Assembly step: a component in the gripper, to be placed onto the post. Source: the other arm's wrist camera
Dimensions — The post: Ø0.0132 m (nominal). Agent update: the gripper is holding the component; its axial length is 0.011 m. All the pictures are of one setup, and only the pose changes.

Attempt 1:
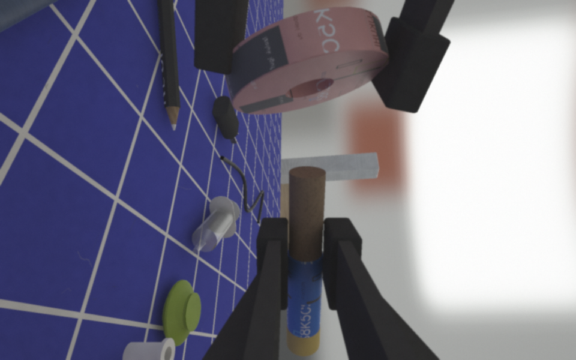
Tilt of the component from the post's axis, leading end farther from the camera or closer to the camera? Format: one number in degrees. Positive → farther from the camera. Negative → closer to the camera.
-20

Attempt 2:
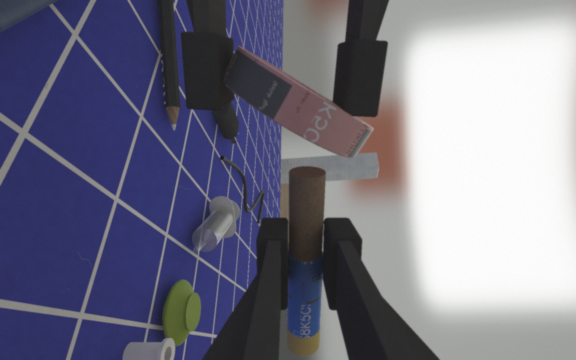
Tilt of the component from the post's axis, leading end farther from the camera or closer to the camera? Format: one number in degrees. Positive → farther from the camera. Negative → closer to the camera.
-2

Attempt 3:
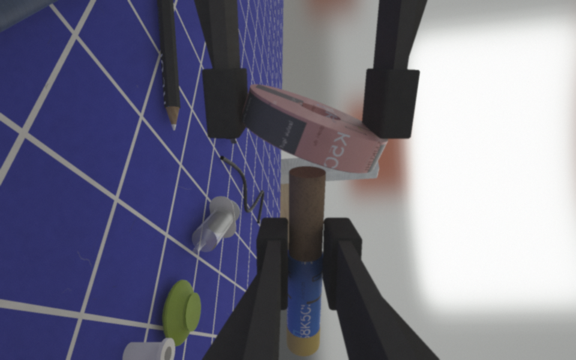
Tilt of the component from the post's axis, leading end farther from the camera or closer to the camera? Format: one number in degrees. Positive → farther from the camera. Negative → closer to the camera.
1
